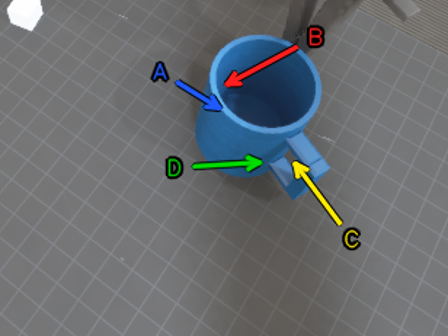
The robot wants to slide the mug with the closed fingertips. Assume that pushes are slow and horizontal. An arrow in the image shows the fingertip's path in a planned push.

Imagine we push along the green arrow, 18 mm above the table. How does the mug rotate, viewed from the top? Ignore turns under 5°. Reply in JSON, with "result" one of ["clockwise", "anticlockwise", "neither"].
{"result": "anticlockwise"}
